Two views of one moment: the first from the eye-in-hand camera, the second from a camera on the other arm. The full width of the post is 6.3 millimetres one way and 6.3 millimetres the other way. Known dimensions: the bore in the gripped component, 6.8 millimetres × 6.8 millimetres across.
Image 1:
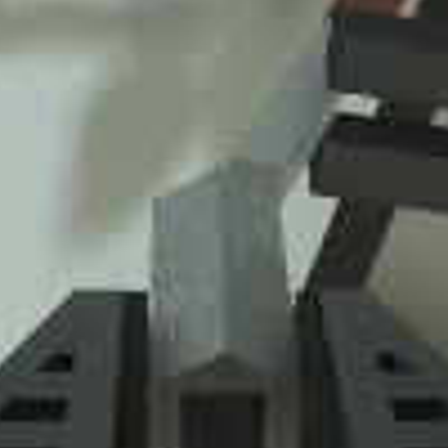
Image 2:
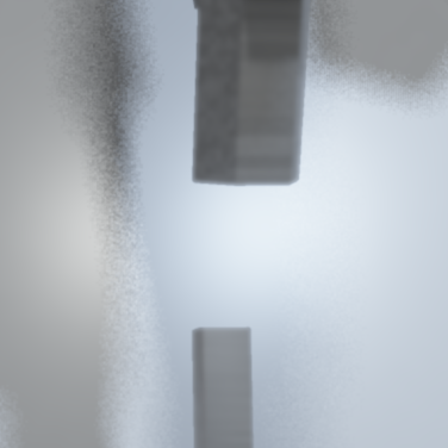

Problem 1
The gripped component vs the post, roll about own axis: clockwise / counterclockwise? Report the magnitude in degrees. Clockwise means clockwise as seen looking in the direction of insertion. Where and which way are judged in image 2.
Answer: 7° counterclockwise

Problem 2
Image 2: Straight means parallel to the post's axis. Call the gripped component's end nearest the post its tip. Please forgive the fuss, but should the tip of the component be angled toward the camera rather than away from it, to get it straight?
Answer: Yes

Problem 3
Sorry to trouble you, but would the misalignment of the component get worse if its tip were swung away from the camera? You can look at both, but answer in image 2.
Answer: Yes

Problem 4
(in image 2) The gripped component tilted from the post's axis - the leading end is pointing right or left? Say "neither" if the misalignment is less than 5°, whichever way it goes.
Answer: neither

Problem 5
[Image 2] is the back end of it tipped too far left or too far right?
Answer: right

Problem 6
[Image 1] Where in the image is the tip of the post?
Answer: (252, 187)

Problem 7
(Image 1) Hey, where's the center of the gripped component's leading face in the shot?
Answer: (215, 231)

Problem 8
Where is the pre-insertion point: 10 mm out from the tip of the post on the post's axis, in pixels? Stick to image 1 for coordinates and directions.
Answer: (229, 224)

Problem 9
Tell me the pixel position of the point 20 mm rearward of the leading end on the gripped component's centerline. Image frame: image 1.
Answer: (219, 337)

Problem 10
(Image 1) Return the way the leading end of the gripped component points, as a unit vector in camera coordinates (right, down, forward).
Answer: [0.00, -0.57, 0.82]

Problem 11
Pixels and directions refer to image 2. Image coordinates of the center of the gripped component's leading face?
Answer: (245, 182)

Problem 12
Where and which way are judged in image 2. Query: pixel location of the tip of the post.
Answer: (220, 328)

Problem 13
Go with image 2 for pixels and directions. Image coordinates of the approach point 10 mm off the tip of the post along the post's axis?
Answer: (218, 251)

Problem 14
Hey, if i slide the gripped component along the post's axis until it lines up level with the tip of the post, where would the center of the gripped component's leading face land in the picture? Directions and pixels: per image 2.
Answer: (249, 328)

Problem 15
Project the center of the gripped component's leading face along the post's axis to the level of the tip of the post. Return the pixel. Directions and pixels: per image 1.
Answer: (261, 159)
